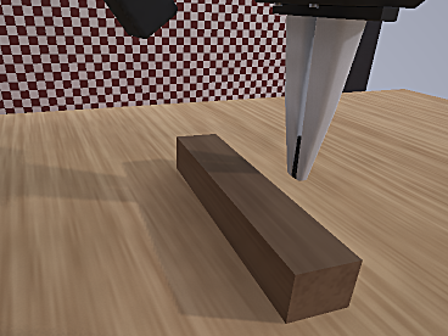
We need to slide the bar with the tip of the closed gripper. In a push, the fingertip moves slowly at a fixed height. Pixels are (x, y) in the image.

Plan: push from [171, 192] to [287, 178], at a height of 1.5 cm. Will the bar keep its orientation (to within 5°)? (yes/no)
no
